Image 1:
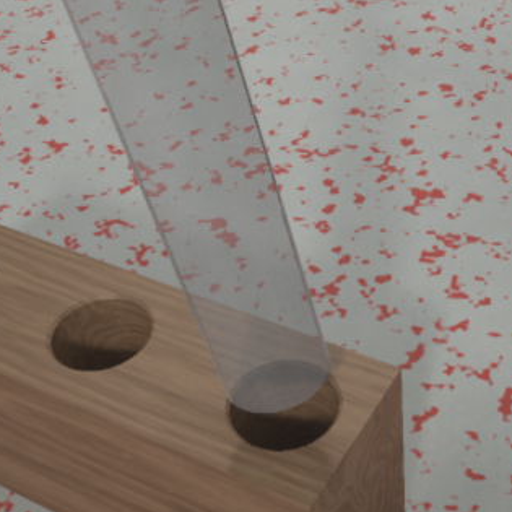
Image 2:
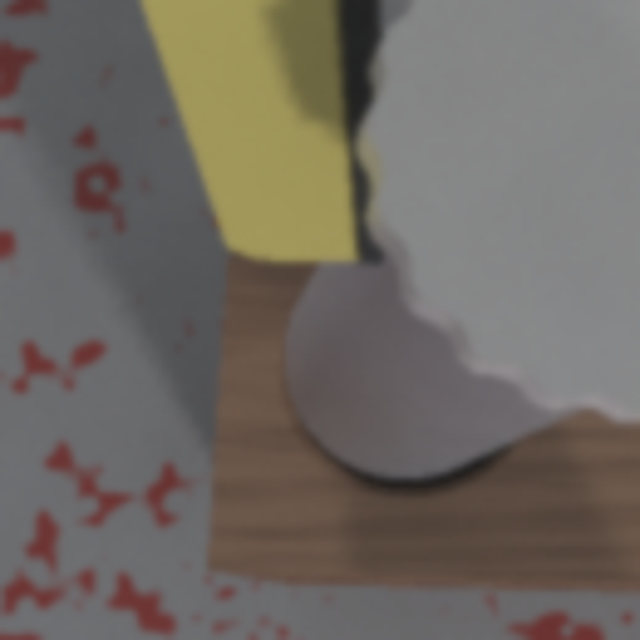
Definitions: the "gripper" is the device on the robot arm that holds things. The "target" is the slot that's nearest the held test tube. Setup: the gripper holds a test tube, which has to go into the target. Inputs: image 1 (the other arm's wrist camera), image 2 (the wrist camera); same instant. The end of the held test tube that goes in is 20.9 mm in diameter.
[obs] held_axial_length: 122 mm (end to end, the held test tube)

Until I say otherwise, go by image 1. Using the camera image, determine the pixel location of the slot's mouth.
[283, 403]
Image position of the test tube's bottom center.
[278, 376]
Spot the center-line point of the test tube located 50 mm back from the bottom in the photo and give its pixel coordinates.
[197, 151]
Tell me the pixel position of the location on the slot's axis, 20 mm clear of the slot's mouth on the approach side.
[272, 334]
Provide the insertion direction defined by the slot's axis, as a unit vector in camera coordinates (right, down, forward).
[0.05, 0.70, 0.72]
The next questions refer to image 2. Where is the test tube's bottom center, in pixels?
[406, 356]
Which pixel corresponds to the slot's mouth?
[412, 365]
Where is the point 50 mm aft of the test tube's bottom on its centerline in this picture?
[472, 296]
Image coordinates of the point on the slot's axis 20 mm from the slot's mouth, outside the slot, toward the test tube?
[393, 343]
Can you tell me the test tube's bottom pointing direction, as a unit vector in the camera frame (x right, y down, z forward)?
[-0.25, 0.19, 0.95]
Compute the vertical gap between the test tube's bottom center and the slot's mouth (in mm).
8.1 mm
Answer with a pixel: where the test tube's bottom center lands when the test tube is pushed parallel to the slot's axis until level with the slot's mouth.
[413, 365]
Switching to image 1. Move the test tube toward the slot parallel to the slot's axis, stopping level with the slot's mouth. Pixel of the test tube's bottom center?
[283, 403]
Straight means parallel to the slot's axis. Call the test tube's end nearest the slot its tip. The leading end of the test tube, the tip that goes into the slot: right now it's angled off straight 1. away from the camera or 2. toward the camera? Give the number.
2
